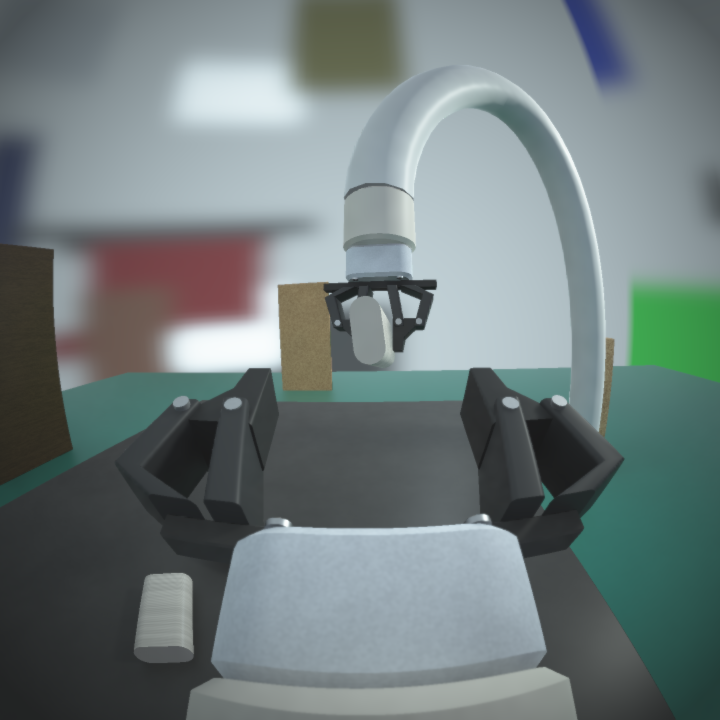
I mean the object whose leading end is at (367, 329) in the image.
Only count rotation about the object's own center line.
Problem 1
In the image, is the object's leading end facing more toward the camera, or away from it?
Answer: Toward

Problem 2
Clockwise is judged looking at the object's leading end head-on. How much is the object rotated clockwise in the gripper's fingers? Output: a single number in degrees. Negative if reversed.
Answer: -7
